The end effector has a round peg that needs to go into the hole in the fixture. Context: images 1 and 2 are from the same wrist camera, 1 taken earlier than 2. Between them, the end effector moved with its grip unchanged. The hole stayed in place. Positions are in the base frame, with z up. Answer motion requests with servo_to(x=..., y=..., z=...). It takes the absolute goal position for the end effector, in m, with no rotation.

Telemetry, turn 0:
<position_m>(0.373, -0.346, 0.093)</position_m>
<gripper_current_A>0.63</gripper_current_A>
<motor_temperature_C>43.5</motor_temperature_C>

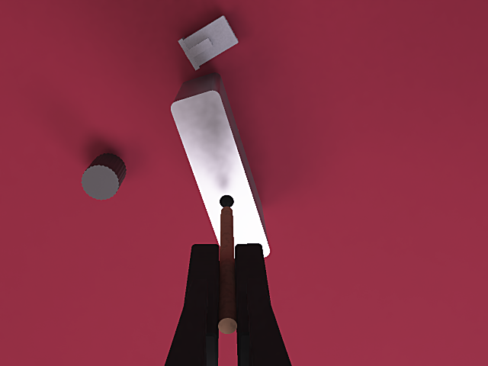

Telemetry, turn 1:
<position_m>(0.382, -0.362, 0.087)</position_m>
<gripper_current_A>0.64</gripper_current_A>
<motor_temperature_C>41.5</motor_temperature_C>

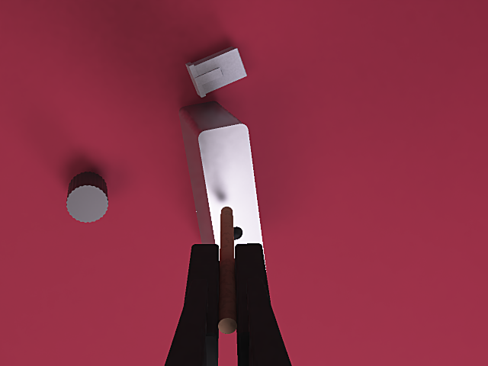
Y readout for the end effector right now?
-0.362 m

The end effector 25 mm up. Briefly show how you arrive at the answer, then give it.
Now at (0.382, -0.362, 0.087)
Move by (0.000, 0.000, 0.025)
x: 0.382 + 0.000 = 0.382
y: -0.362 + 0.000 = -0.362
z: 0.087 + 0.025 = 0.112
Final answer: servo_to(x=0.382, y=-0.362, z=0.112)

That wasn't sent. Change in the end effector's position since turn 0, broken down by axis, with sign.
(0.009, -0.016, -0.006)

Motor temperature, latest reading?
41.5 C
